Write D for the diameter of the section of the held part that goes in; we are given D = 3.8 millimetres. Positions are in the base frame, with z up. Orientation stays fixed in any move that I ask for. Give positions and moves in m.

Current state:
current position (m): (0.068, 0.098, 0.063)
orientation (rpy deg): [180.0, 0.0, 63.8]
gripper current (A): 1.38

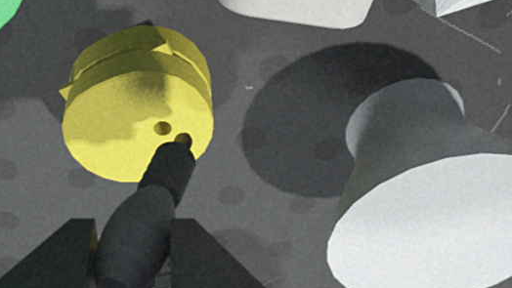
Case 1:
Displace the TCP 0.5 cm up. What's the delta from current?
(0.000, 0.000, 0.005)
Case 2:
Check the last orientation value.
[180.0, 0.0, 63.8]
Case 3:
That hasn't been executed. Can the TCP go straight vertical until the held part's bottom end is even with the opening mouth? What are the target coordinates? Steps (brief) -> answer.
Now at (0.068, 0.098, 0.063)
Move by (0.000, 0.000, -0.008)
x: 0.068 + 0.000 = 0.068
y: 0.098 + 0.000 = 0.098
z: 0.063 - 0.008 = 0.055
Final answer: (0.068, 0.098, 0.055)
